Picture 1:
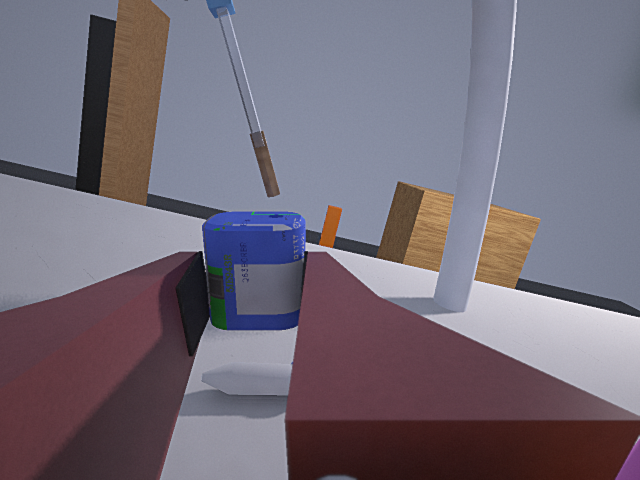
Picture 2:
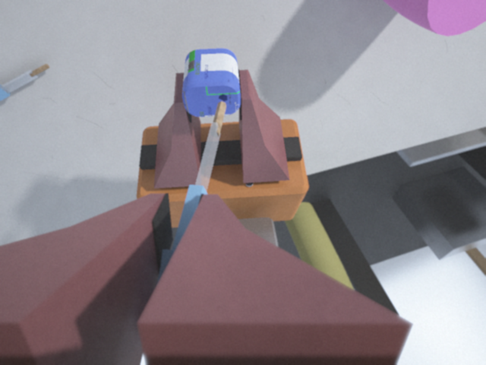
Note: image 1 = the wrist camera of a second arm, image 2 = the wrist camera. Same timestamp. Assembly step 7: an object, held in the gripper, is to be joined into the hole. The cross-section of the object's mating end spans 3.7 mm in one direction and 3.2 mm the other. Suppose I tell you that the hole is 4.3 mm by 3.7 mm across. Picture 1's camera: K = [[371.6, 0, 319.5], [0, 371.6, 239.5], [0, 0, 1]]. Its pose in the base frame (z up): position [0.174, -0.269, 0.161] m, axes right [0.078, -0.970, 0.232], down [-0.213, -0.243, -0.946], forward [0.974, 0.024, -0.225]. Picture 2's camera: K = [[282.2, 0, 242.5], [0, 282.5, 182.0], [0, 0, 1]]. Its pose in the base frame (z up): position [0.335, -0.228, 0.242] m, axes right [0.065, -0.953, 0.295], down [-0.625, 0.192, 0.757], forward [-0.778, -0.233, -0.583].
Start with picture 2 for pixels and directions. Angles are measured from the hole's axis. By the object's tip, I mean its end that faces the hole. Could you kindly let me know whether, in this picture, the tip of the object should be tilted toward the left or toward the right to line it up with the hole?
The tip should be tilted toward the left.
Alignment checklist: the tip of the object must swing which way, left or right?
left
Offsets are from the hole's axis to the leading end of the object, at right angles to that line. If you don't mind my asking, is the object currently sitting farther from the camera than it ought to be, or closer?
closer
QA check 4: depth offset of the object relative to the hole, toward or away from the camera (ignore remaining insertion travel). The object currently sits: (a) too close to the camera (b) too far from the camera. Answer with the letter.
a
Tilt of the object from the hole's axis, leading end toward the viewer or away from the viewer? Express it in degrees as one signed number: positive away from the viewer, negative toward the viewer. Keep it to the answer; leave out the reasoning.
-6.9
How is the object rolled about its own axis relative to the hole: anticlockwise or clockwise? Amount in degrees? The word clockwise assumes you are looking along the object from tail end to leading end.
Unclear from this view: somewhere between 18.0 degrees clockwise and 15.0 degrees anticlockwise. A closer look or another angle would help.
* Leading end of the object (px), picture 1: [273, 195]
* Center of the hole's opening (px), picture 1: [275, 216]
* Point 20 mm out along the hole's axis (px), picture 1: [273, 132]
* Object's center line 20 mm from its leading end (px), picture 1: [250, 111]
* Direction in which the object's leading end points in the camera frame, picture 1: [0.22, 0.90, 0.37]
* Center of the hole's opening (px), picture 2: [223, 98]
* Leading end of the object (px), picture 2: [222, 104]
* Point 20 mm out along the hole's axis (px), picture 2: [224, 132]
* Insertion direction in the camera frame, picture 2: [-0.07, -0.82, 0.57]
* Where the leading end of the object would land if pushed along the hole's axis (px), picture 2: [221, 96]
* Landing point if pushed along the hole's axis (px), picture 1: [274, 215]
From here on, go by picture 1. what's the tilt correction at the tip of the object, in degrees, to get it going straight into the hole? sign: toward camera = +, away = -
+4.9°
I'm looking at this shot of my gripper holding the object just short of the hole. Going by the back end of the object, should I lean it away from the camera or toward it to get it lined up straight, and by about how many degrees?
Away from the camera, 4.9°
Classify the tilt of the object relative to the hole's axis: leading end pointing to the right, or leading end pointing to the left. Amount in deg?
13.2 degrees right
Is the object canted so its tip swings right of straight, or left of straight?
Right
